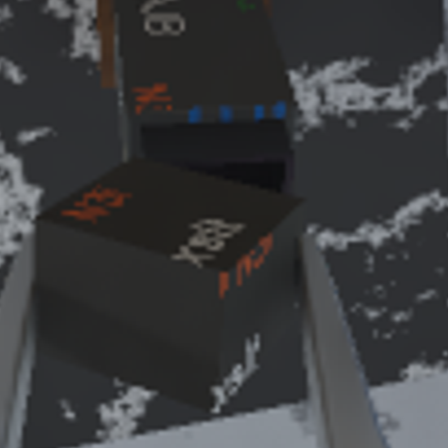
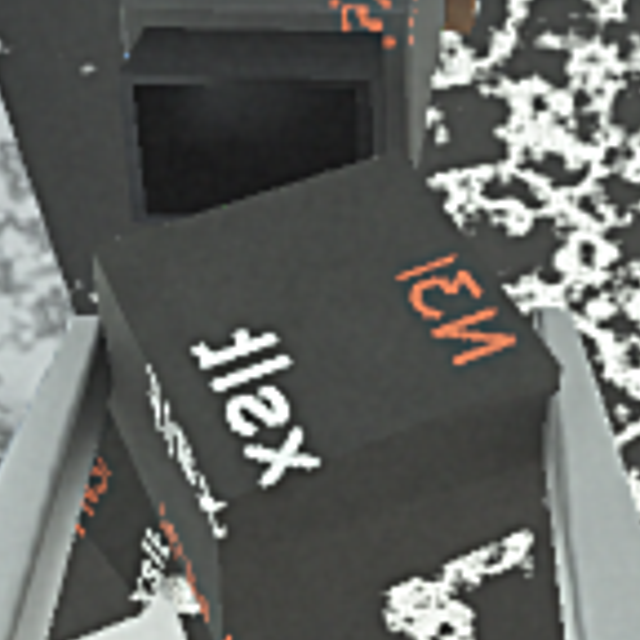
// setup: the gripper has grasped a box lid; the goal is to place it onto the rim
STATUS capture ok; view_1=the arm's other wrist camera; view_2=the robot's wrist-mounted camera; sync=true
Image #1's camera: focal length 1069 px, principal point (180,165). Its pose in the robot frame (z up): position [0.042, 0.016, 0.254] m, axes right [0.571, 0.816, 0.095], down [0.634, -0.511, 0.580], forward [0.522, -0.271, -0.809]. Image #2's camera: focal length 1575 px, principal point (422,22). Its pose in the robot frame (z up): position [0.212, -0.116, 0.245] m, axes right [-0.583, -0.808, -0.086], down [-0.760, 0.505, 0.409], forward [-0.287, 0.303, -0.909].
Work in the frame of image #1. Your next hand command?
Swing the box lid's tail end 29° right and 22° away from the camera, pivoting on its leading end. Shift the box lid 2.7 mm right and 5.4 mm away from the camera. Then push it straight on.
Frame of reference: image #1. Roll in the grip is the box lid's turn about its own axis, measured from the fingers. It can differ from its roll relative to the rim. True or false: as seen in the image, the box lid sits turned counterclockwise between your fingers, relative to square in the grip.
False
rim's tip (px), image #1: (219,199)
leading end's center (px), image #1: (212,238)
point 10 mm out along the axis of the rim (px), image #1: (226,231)
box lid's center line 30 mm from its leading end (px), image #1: (130,308)
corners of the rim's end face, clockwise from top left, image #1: (145,163), (295,154), (289,233), (147,242)
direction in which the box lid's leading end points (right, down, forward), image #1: [0.45, -0.31, 0.84]
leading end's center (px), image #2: (253,277)
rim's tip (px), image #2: (248,153)
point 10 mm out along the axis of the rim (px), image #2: (231,198)
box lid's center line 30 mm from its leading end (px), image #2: (381,496)
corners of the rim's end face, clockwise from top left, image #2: (116,74), (371,80), (376,231), (132,223)
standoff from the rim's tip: 17.7 mm
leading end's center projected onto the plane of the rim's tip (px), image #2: (281,191)
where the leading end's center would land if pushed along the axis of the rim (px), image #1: (201,180)
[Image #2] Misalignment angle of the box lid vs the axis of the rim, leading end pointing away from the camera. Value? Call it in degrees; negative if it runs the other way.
-3
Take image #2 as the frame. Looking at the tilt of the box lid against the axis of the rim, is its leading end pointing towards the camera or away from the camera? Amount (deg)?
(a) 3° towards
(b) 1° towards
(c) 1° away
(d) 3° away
a
